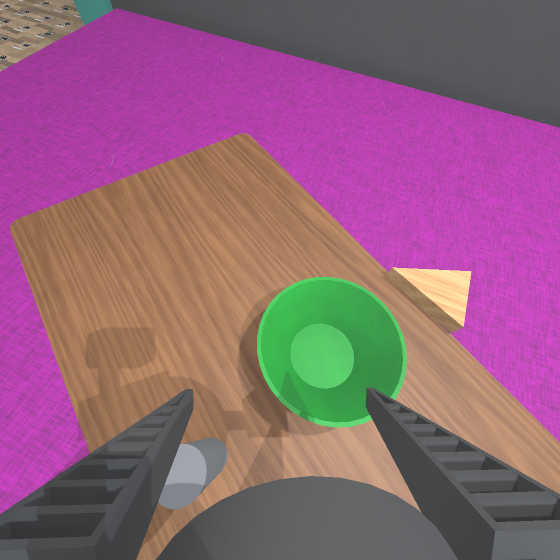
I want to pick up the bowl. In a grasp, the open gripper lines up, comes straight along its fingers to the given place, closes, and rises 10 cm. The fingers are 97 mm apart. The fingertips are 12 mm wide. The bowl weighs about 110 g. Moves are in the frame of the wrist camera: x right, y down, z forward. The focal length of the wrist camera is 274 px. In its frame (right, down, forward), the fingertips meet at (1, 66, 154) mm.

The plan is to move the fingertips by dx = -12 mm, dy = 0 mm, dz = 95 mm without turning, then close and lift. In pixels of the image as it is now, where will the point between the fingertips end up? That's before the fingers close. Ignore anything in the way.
(267, 353)

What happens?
It swings in the fingers, since they grip too far from its center of mass.

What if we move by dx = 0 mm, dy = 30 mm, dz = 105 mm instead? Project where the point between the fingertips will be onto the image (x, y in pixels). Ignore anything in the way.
(280, 381)

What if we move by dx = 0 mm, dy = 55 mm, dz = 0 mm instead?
(281, 496)
